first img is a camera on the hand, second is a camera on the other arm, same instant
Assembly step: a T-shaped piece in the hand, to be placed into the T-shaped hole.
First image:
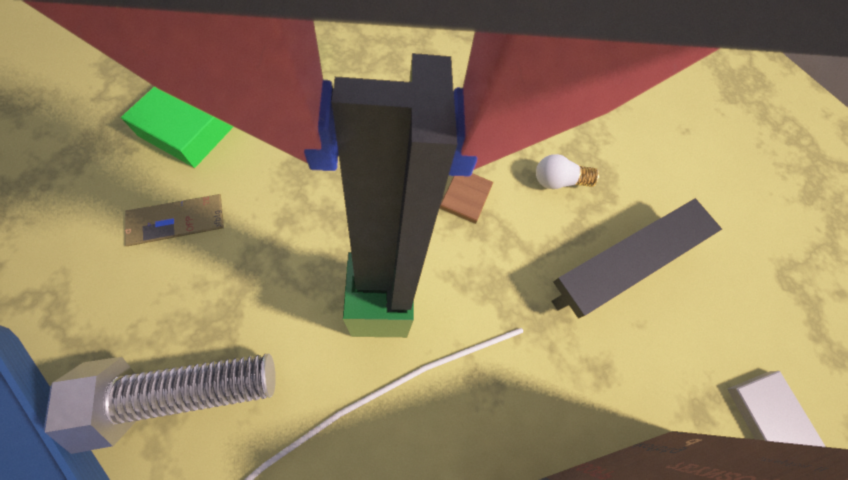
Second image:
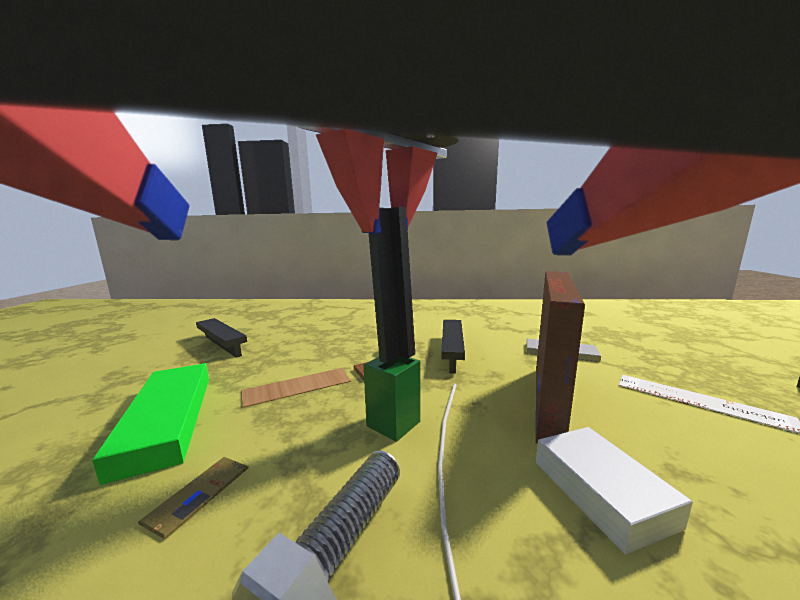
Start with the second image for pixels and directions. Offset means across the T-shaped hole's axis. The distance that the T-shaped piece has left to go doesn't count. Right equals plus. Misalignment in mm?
1.0 mm
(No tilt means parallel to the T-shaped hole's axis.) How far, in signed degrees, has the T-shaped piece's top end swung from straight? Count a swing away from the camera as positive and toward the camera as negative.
+4°
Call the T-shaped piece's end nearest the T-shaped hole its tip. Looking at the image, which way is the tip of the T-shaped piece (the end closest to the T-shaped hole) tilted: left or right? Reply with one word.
right
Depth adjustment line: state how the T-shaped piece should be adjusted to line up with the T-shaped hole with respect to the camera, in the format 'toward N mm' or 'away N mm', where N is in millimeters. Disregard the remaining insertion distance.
toward 1.3 mm
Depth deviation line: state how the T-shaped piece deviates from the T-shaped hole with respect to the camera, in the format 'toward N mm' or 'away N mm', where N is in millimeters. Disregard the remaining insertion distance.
away 1.3 mm
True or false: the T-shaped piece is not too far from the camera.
False
